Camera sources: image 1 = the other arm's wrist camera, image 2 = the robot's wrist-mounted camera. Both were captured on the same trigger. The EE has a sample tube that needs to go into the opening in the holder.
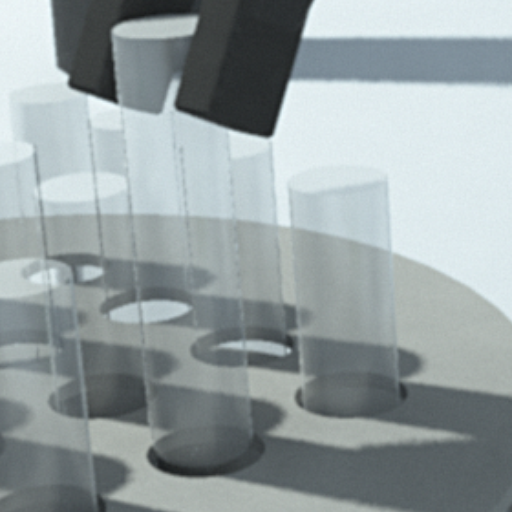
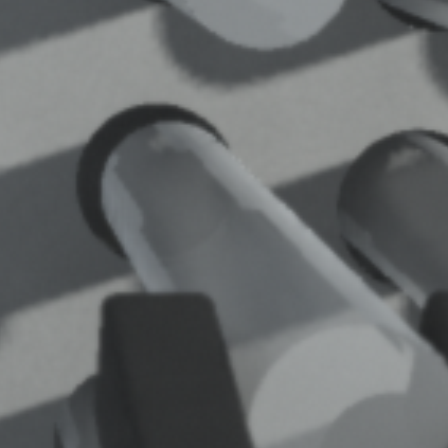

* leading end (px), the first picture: [202, 446]
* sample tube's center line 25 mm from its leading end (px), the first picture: [185, 255]
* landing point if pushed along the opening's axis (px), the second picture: [168, 188]
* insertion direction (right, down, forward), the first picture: [0.09, 0.96, 0.28]
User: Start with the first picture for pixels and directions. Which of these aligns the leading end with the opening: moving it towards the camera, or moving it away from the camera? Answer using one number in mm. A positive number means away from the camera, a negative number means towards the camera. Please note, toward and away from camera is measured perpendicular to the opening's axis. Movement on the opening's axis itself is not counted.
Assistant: -1.0
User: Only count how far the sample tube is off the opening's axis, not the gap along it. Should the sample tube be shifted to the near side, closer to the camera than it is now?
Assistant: Yes
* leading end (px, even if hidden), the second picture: [169, 189]
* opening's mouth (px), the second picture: [157, 184]
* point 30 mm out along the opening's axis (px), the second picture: [239, 294]
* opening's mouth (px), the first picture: [205, 450]
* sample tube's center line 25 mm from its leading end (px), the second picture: [237, 277]
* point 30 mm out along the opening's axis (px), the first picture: [185, 219]
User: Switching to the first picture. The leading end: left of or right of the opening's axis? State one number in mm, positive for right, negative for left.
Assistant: -0.4
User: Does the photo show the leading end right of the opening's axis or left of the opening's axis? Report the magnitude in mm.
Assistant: 0.4 mm left
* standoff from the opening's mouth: 0.2 mm
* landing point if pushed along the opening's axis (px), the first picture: [202, 447]
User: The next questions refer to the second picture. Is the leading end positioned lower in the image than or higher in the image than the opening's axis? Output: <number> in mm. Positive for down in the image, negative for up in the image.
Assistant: 0.4
